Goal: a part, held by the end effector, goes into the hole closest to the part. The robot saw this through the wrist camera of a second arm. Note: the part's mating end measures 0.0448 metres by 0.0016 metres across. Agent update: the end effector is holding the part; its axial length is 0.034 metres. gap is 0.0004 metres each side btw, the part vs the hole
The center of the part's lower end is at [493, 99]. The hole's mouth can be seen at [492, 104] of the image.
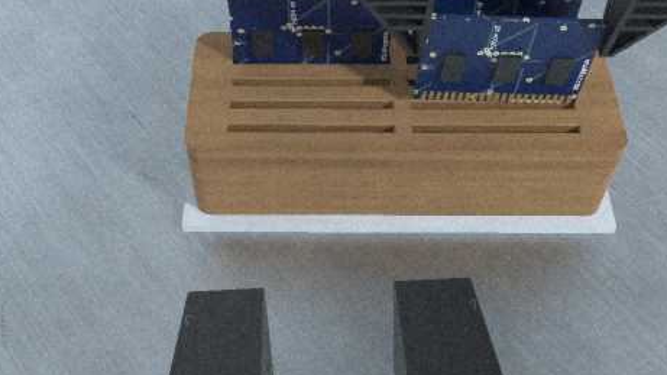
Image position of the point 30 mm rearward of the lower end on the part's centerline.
[514, 29]
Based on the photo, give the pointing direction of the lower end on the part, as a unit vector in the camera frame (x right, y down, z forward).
[-0.04, 0.69, 0.72]
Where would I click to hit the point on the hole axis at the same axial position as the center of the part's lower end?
[493, 99]
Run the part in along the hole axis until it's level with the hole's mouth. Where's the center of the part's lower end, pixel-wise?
[492, 105]
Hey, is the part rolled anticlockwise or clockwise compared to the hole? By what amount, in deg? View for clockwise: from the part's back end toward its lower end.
0.0 degrees
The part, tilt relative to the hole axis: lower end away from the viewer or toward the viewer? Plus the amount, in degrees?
toward, 0.8 degrees
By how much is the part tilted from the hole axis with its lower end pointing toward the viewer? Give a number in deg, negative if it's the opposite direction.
0.8
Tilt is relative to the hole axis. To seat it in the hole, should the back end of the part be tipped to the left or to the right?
left
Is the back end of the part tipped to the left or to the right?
right
